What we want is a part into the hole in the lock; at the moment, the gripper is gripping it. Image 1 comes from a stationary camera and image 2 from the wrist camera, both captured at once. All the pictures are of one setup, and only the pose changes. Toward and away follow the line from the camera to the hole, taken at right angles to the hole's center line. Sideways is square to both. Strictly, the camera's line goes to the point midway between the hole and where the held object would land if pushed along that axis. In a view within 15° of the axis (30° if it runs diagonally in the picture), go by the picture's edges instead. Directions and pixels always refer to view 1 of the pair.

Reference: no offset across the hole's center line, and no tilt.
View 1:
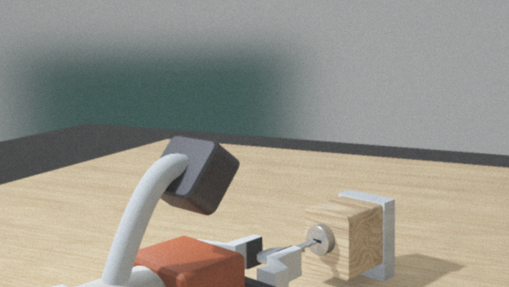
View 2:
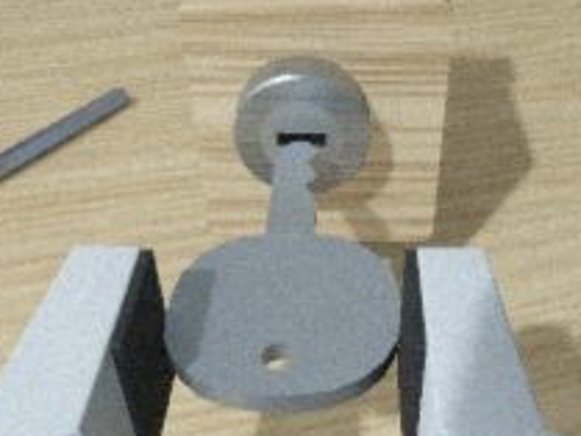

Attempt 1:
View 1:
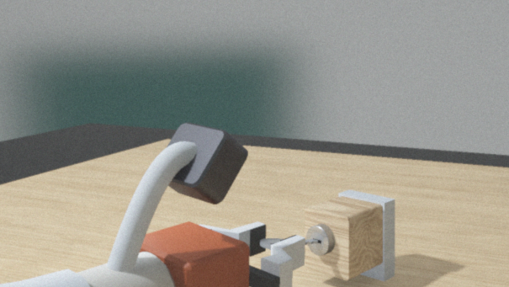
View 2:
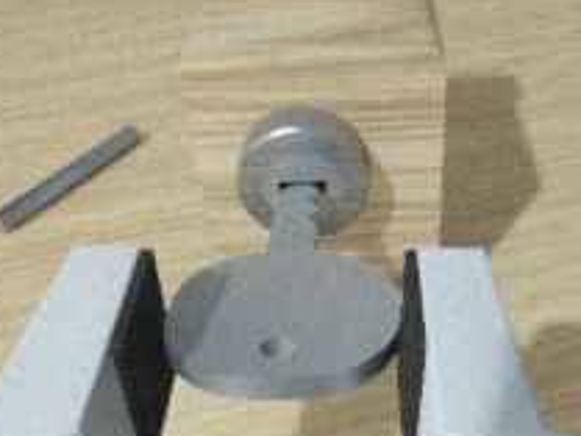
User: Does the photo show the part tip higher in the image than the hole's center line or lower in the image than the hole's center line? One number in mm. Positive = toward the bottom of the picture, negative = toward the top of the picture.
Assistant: 0
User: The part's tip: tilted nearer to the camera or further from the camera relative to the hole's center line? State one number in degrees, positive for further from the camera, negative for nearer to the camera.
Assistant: 6
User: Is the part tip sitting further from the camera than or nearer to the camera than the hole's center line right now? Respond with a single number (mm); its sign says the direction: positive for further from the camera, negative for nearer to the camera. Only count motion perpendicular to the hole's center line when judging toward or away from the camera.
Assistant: 0
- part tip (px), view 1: (316, 241)

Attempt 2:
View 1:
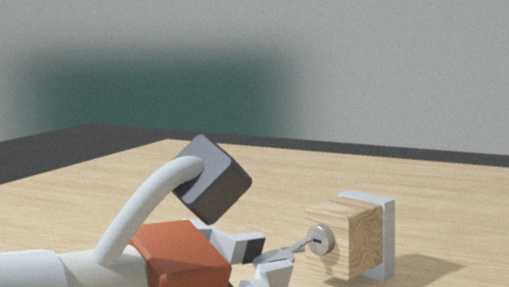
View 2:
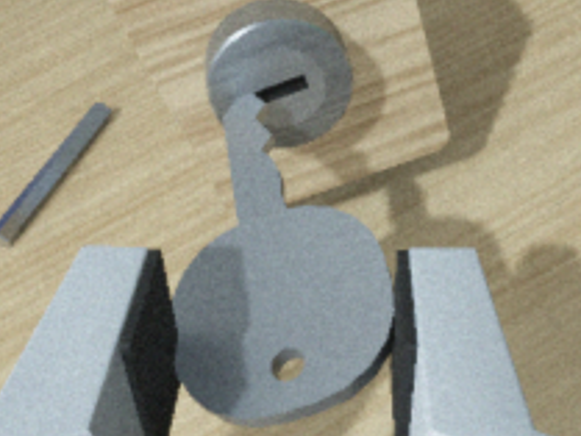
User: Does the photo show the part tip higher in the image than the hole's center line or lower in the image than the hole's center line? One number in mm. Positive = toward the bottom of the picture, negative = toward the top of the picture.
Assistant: -3
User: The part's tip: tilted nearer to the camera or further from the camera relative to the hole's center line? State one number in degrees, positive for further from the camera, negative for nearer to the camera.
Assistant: -6
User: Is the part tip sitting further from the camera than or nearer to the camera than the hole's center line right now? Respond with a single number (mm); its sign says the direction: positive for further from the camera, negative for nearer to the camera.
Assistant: 4
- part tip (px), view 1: (310, 238)

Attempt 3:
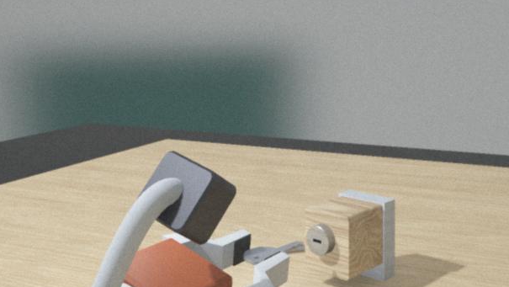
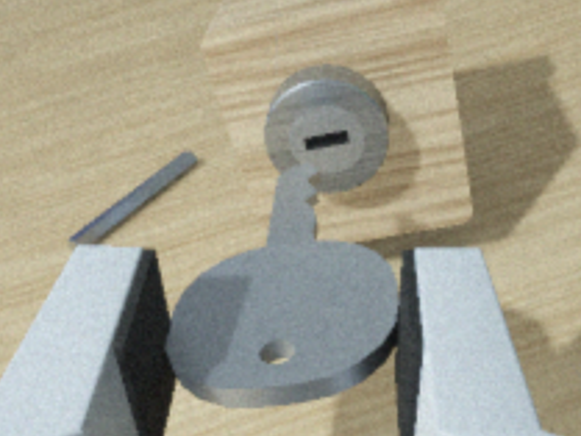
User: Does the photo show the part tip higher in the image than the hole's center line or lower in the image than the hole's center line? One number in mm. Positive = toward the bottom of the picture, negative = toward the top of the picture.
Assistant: -3
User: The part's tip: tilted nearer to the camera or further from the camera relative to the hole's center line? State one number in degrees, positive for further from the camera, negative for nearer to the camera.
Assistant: 2
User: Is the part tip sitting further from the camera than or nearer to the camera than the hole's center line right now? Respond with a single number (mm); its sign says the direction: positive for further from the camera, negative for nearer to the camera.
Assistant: 2
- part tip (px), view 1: (302, 242)
